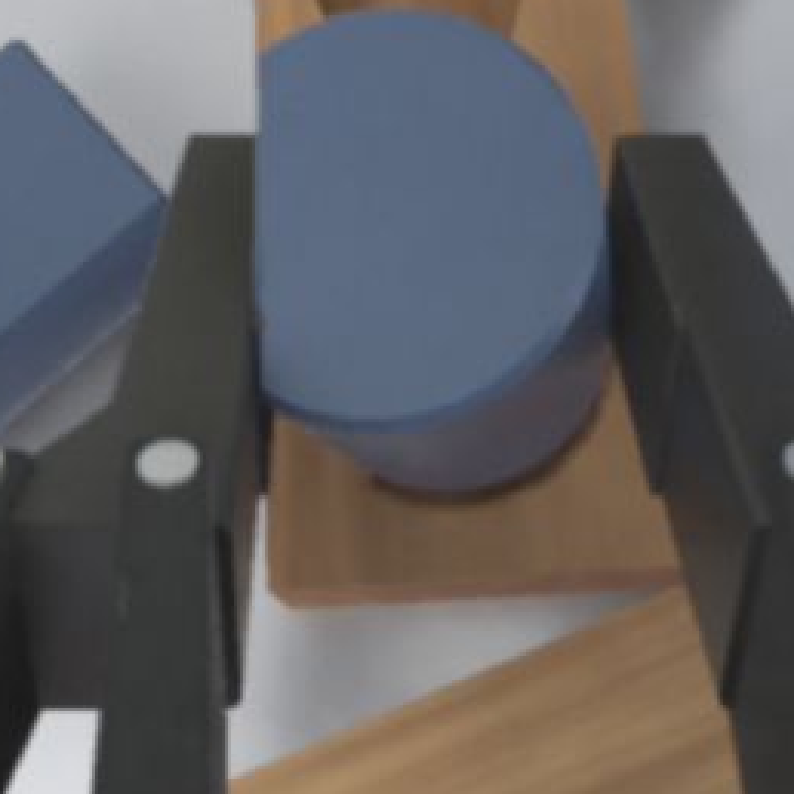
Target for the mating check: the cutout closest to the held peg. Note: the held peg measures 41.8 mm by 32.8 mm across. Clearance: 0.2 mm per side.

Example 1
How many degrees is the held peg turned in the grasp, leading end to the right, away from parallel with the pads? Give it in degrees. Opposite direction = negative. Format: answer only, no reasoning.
11

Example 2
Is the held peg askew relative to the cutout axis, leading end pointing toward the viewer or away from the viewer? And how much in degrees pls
away, 4°

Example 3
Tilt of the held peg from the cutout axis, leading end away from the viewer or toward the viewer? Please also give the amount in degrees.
away, 4°

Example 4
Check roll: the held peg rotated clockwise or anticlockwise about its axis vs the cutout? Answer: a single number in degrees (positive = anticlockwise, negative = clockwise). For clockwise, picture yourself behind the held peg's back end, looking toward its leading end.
-3

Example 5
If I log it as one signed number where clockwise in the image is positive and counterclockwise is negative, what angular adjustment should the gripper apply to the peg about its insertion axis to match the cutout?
-3°

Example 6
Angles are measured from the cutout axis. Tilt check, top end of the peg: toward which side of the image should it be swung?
Right
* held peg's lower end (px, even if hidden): (446, 321)
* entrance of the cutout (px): (447, 343)
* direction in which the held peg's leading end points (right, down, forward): [0.19, 0.34, 0.92]
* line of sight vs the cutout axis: 16°
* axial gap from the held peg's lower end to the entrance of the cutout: 9.8 mm
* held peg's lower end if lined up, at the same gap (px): (446, 322)
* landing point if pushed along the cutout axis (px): (447, 343)
